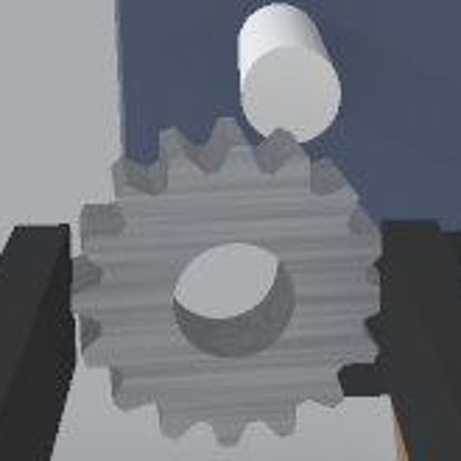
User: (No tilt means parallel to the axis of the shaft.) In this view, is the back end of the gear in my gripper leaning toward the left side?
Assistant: No
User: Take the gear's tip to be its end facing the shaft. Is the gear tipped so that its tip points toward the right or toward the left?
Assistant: Its tip points toward the left.
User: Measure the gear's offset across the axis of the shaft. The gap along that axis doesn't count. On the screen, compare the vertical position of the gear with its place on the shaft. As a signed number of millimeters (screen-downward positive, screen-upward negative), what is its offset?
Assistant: +19.2 mm
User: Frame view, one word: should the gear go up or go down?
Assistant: up
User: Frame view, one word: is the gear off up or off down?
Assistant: down
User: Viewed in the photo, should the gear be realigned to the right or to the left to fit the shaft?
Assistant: Right
